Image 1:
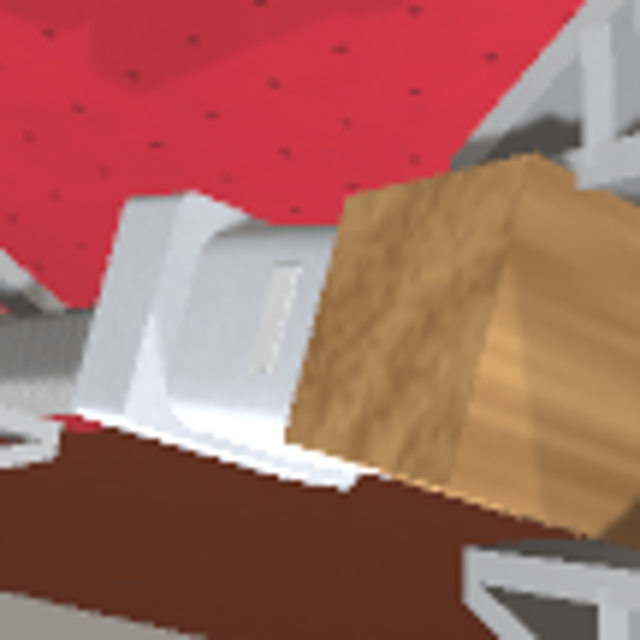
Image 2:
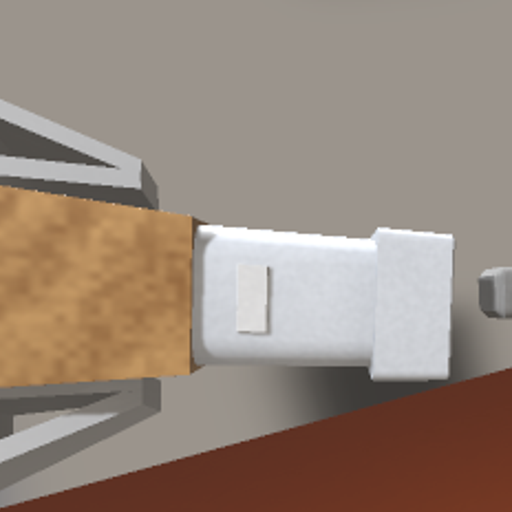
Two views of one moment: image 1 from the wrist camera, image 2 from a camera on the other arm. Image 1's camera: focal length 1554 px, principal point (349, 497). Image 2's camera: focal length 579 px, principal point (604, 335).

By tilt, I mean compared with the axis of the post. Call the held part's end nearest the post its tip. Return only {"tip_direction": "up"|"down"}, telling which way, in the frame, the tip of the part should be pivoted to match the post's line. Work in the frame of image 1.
{"tip_direction": "down"}
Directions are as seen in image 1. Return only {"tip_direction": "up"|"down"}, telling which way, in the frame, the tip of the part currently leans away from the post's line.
{"tip_direction": "up"}
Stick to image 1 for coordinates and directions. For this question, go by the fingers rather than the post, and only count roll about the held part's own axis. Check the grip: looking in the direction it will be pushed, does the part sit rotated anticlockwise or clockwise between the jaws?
It sits rotated clockwise between the jaws.
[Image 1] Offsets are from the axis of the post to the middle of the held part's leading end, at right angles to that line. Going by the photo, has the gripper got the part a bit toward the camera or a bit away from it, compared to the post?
A bit away from the camera, 1.9 mm.
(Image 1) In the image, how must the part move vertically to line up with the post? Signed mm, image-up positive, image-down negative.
-0.8 mm
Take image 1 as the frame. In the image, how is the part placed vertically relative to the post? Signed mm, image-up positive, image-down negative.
+0.8 mm
